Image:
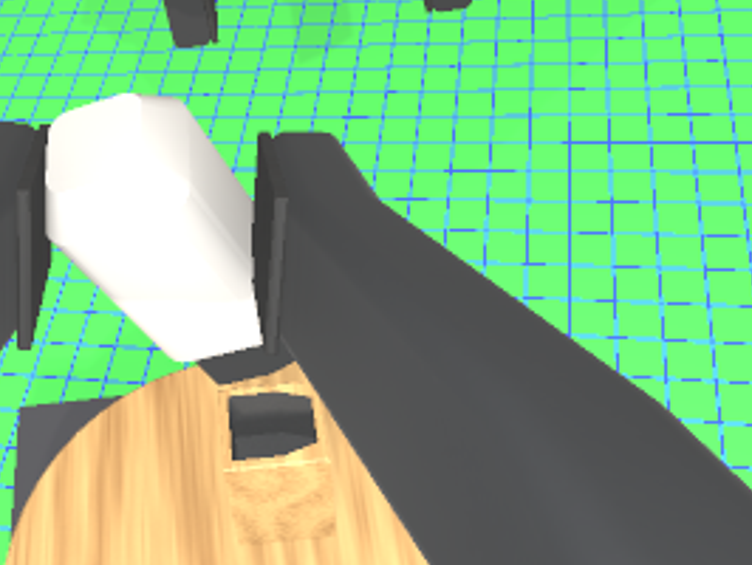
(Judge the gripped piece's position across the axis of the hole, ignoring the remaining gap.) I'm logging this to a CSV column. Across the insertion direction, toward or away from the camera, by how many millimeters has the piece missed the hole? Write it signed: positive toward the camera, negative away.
2.5

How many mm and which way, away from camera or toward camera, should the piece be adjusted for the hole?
2.5 mm away from the camera.

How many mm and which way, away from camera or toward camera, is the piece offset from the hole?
2.5 mm toward the camera.

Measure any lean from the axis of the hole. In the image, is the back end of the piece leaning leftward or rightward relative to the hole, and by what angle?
Leftward, 17.3°

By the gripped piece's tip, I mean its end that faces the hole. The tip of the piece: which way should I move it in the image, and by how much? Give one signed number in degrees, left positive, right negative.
17.3°

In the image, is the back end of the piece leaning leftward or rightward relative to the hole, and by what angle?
Leftward, 17.3°

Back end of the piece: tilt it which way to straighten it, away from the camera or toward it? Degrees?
Away from the camera, 4.8°

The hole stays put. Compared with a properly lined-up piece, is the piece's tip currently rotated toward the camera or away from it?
The tip is rotated 4.8° away from the camera.
